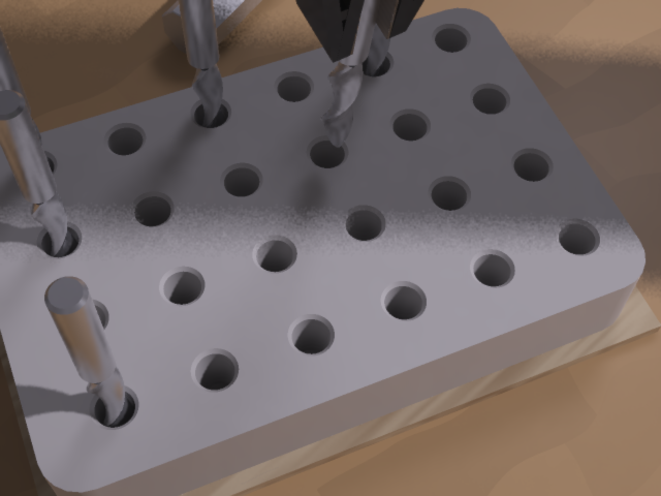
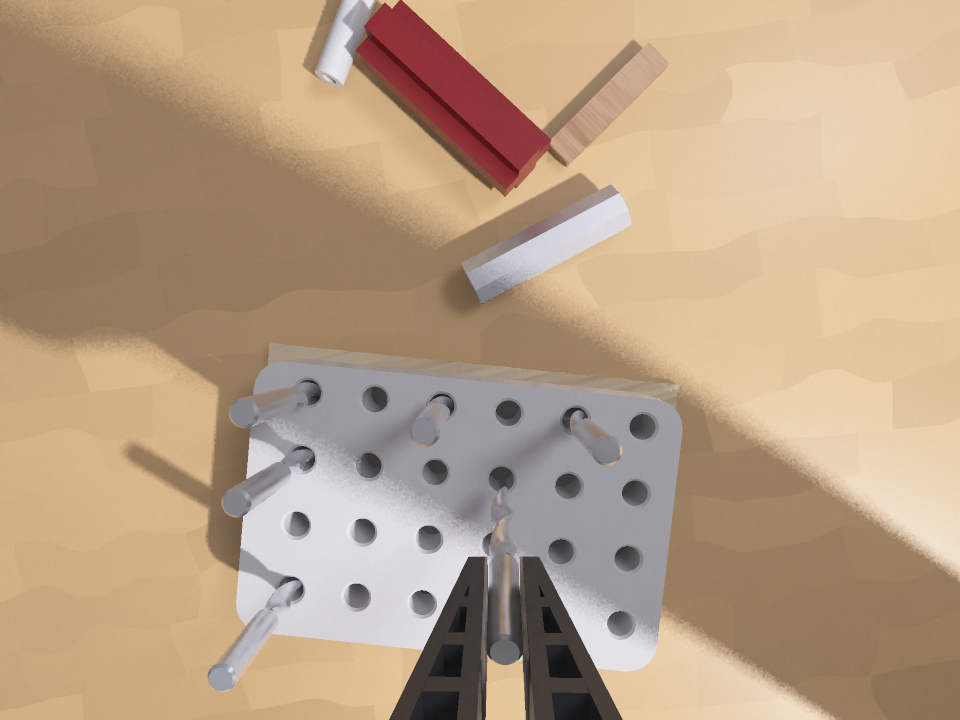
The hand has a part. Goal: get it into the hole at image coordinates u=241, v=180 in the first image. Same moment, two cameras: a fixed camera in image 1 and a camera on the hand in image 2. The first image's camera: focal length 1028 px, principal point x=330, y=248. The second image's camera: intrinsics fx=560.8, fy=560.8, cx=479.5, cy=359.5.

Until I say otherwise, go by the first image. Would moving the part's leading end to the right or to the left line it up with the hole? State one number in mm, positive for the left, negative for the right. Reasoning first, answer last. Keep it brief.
Leading end at x=333, y=133, hole at x=241, y=180
Gap along the axis ≈ 11.4 mm
Pushed straight in, it lands at x=333, y=159
Its miss has a component of 92.5 px to the right
Scale that way ≈ 3.72 px/mm
Offset = 92.5 / 3.72 = 24.9 mm
Final answer: 24.9
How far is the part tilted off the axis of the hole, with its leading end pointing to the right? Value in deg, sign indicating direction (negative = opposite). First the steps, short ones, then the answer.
Leading end at x=333, y=133
30 mm back along its center line: x=345, y=74
If it were straight, that would be at x=335, y=55
The difference has a component of 8.3 px to the right
At about 4.24 px/mm, that's 8.3 / 4.24 = 2.0 mm
Its back end leans asin(2.0 / 30) = 4° that way, so its leading end points to the left
Final answer: -4
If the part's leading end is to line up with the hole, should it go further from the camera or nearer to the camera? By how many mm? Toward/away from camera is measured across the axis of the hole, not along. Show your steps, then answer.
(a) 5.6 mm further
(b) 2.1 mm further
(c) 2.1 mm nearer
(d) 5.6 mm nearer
The first image: leading end at x=333, y=133, hole at x=241, y=180
The second image: leading end at x=502, y=496, hole at x=434, y=473
Let g be the gap along the axis, d the offset away from the first image's camera, and s the offset to the right in the first image
s ≈ 24.9 mm
In the first image it looks 9.6 mm out along the axis: 0.58 g + 0.81 d - 0.06 s = 9.6
In the second image it looks -0.7 mm out along the axis: 0.26 g - 0.96 d + 0.07 s = -0.7
Solving: g = 11.3 mm, d = 5.6 mm
Final answer: d
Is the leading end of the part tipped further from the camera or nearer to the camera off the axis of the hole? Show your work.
Leading end at x=333, y=133
30 mm back along its center line: x=345, y=74
If it were straight, that would be at x=335, y=55
The difference has a component of 18.0 px nearer to the camera
At about 3.24 px/mm, that's 18.0 / 3.24 = 5.6 mm
Its back end leans asin(5.6 / 30) = 11° that way, so its leading end points further from the camera
Final answer: further
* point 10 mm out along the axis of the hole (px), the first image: x=239, y=157
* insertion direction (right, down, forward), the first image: [-0.01, 0.52, 0.85]
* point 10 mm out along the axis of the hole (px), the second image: x=432, y=480
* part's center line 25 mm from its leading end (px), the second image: x=503, y=535
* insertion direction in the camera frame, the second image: [0.01, -0.04, 1.00]
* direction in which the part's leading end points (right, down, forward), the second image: [0.03, -0.24, 0.97]
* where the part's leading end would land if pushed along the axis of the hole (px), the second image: x=502, y=488
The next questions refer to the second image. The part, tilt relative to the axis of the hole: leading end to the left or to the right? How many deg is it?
1° right
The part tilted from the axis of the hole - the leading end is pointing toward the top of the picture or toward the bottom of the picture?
up
